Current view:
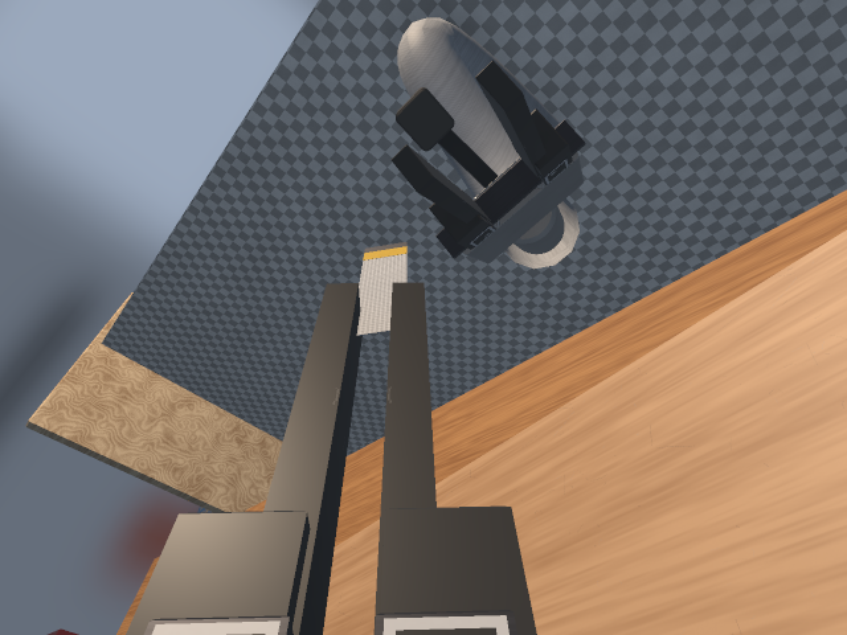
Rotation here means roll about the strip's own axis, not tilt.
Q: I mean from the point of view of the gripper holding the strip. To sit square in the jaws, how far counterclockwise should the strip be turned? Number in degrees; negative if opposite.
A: -9.2
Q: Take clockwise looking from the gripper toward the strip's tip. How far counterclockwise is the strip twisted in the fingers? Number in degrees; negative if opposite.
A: 9.2
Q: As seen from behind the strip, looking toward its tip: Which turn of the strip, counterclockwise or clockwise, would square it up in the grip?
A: Clockwise
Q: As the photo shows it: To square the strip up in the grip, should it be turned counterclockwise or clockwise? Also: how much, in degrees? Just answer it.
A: 9.2° clockwise
